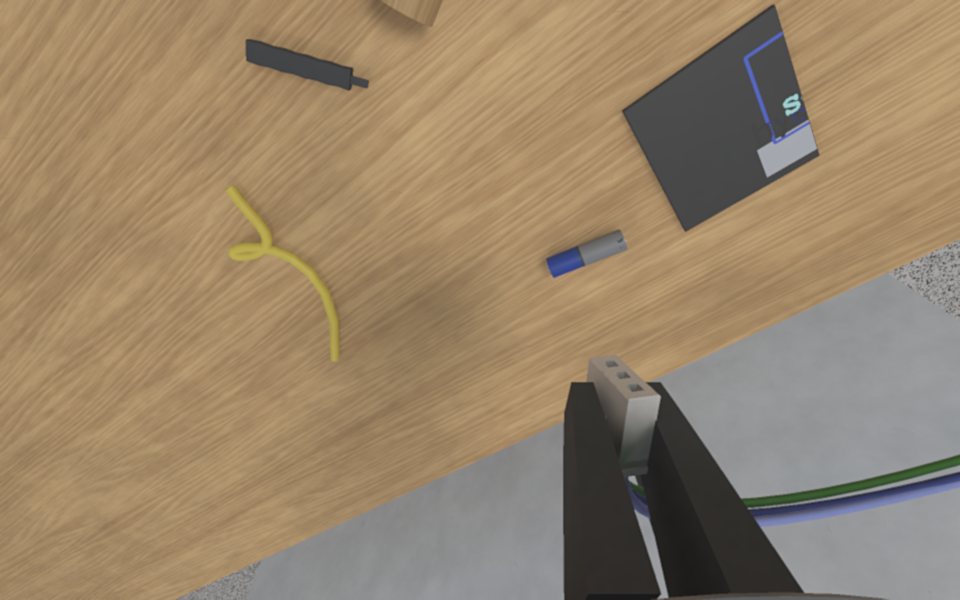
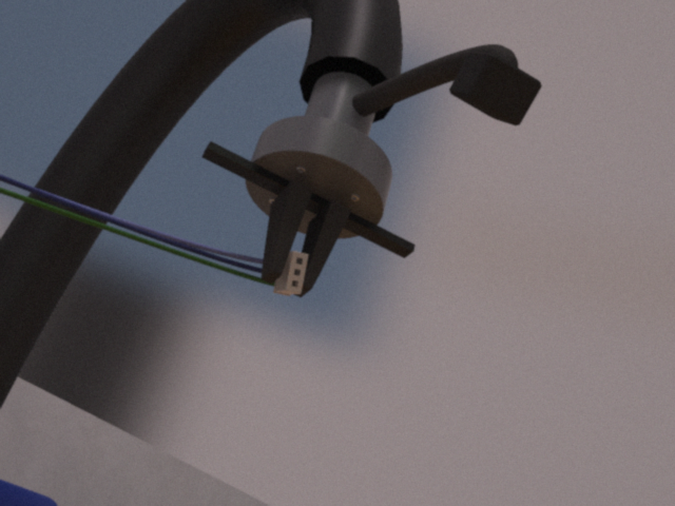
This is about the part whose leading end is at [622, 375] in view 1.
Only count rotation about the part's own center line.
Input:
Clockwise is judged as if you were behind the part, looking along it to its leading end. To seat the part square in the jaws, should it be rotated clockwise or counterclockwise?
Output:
Counterclockwise

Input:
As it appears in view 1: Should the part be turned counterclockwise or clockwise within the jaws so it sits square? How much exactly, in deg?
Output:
12° clockwise

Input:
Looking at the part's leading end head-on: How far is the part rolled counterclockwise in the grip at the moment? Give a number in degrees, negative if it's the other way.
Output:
12

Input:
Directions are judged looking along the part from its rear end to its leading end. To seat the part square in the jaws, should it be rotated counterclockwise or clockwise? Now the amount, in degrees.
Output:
12° counterclockwise
